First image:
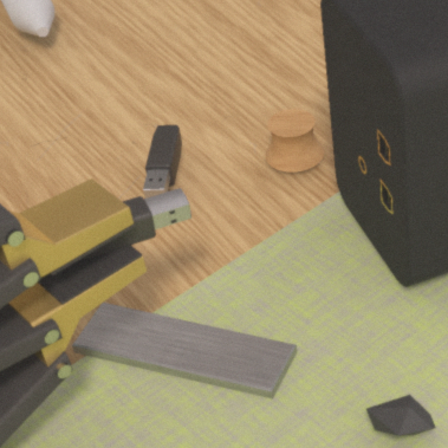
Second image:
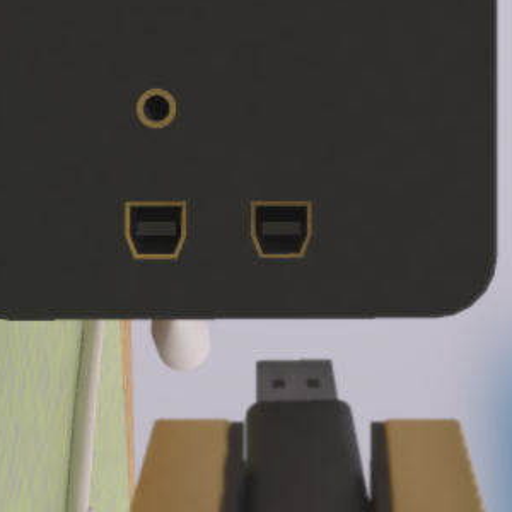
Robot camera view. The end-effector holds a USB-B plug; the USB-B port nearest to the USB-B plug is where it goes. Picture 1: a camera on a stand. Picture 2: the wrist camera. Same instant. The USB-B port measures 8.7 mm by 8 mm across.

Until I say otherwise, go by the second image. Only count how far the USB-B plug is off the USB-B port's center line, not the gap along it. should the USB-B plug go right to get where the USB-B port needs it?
no
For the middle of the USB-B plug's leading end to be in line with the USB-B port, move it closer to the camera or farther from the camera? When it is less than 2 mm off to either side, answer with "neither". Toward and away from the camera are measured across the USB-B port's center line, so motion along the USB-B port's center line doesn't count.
neither
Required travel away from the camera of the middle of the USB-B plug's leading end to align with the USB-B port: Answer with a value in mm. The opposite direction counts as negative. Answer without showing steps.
1
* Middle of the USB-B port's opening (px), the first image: (384, 148)
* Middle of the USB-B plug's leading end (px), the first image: (186, 204)
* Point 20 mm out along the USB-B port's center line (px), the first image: (326, 166)
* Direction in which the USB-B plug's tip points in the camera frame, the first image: [0.88, -0.31, 0.35]
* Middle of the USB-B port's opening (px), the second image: (281, 229)
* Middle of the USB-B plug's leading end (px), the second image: (293, 392)
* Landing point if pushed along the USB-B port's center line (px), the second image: (288, 221)
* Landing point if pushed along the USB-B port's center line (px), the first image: (382, 143)
